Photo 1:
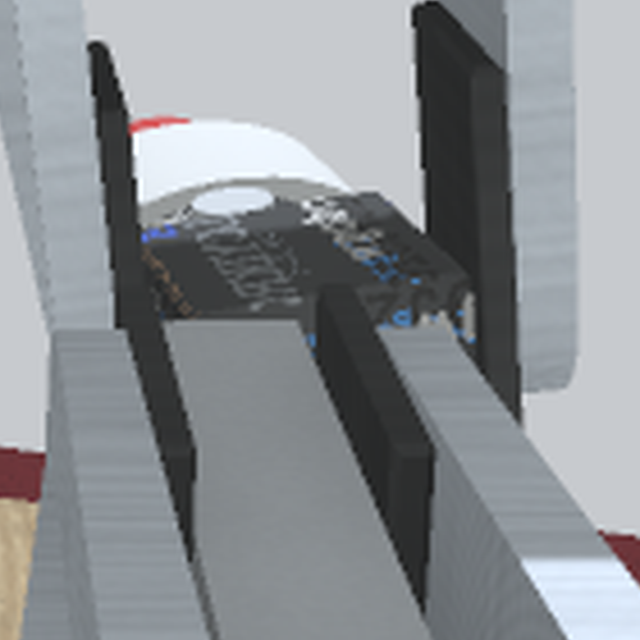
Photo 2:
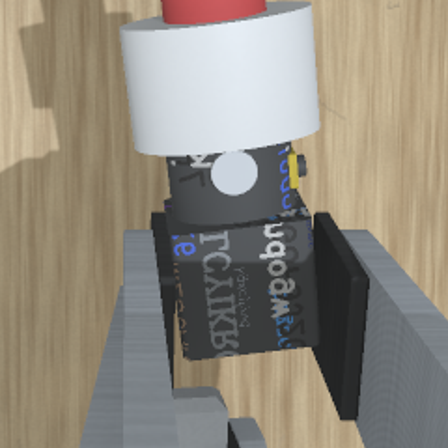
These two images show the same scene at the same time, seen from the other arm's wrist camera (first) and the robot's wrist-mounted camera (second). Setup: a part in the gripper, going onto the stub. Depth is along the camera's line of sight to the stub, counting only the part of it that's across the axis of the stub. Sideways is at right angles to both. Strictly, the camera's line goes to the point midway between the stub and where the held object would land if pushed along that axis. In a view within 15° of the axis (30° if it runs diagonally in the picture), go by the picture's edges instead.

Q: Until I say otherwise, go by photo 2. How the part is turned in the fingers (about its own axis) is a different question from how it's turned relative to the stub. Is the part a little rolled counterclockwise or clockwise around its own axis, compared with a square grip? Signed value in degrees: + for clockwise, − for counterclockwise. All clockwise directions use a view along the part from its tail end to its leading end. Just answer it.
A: 0.0
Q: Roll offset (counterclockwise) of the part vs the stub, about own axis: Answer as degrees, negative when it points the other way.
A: -6.9
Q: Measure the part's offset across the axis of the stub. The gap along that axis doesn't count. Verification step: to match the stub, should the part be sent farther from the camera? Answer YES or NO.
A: NO
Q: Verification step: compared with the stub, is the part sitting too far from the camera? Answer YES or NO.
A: YES
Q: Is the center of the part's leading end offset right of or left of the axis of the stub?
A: Right
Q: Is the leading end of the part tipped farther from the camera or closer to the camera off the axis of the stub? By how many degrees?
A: 1.4° farther
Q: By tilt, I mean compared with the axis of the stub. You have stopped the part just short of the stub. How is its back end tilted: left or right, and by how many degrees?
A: Left, 7.5°
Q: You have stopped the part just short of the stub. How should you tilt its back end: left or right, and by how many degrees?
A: Right, 7.5°
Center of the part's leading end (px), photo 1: (339, 406)
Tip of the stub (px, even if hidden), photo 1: (215, 358)
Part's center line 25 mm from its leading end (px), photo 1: (247, 292)
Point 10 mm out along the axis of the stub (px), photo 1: (199, 308)
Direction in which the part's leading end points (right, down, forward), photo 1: [0.13, 0.30, -0.94]
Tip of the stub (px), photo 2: (191, 392)
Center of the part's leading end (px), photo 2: (246, 329)
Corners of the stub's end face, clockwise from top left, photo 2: (166, 388), (211, 386), (215, 396), (170, 399)
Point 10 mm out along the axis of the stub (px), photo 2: (192, 332)
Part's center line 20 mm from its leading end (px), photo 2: (234, 208)
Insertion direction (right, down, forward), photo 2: [0.00, 0.95, 0.31]
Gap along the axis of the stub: 7.0 mm
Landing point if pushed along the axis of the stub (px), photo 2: (244, 369)
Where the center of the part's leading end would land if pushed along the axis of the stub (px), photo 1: (356, 445)
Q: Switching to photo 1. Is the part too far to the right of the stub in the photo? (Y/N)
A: Y
